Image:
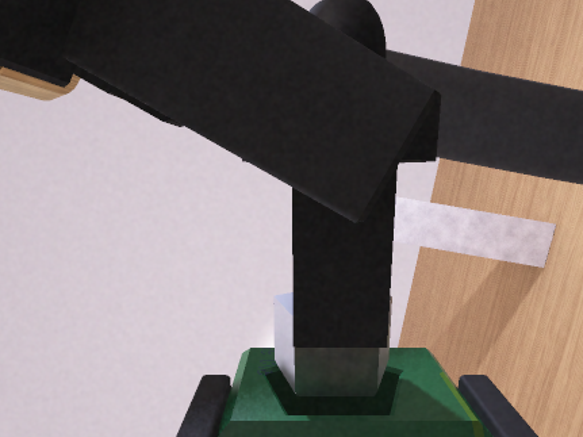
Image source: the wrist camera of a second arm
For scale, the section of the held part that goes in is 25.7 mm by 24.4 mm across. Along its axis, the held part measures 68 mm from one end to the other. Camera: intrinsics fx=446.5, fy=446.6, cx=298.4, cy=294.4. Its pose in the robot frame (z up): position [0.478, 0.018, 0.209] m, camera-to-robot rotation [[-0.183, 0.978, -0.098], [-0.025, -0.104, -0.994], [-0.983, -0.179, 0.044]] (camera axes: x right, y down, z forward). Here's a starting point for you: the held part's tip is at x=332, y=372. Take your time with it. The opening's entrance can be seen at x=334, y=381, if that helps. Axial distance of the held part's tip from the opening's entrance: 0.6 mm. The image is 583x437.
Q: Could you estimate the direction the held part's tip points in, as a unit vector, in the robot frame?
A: [0.92, -0.37, -0.16]
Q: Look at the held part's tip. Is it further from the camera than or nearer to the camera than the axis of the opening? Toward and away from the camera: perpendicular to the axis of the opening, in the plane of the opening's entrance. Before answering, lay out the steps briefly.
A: Tip at x=332, y=372, opening at x=334, y=381
Gap along the axis ≈ 0.6 mm
Pushed straight in, it lands at x=332, y=375
Its miss has a component of 5.5 px further from the camera
Scale that way ≈ 2.09 px/mm
Offset = 5.5 / 2.09 = 2.6 mm
So: further
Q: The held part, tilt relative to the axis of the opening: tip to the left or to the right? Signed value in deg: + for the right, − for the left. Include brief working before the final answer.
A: Tip at x=332, y=372
50 mm back along its center line: x=337, y=127
If it were straight, that would be at x=337, y=127
The difference has a component of 0.0 px to the right
At about 5.38 px/mm, that's 0.0 / 5.38 = 0.0 mm
Its tail end leans asin(0.0 / 50) = 0° that way
So: 0
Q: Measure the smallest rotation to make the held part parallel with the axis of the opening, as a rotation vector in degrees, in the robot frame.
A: [0, 0, 0]
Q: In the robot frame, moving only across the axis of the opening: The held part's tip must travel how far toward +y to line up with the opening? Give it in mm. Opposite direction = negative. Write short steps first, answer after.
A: Move to the right ≈ 0.4 mm, along [-0.15, 0.05, -0.99]
Move further from the camera ≈ -2.7 mm, along [-0.37, -0.93, 0.01]
y: 0.4 × 0.05 + -2.7 × -0.93 = 2.5 mm
So: 2.5
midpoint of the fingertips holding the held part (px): x=371, y=165
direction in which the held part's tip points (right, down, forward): [0.00, 0.96, 0.27]
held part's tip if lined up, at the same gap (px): x=334, y=378
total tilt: 0°
